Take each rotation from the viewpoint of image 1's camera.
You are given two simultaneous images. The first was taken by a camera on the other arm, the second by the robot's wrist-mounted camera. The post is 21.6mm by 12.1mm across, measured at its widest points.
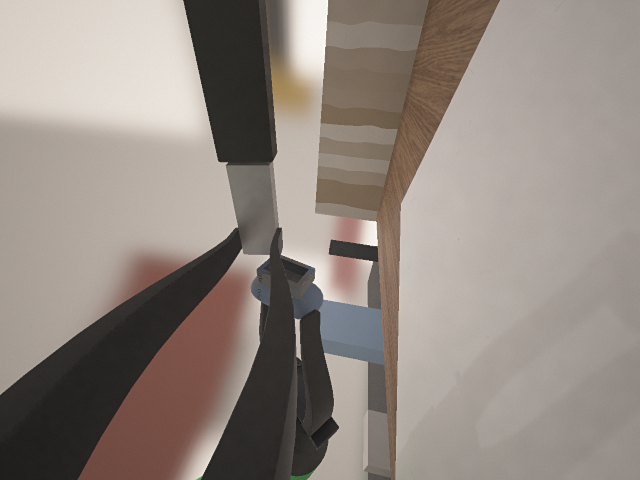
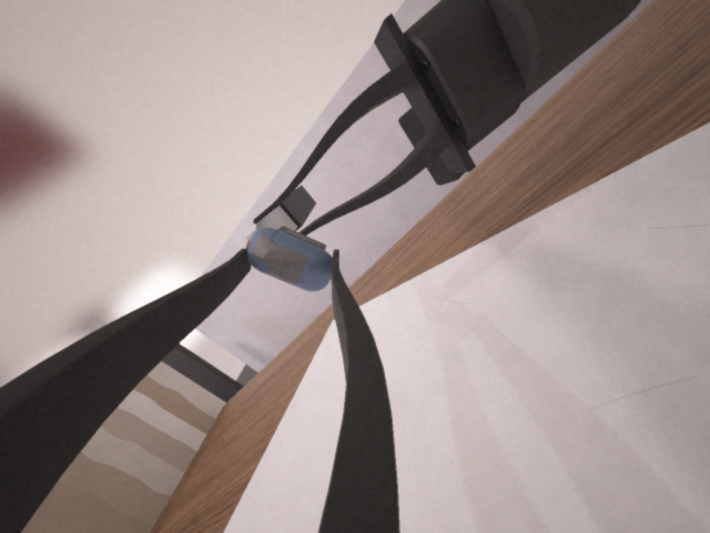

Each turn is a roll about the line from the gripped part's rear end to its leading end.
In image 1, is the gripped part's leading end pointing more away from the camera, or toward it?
Toward
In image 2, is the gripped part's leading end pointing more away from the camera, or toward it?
Away
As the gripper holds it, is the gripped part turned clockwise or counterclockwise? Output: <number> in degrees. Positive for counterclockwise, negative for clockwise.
23.9
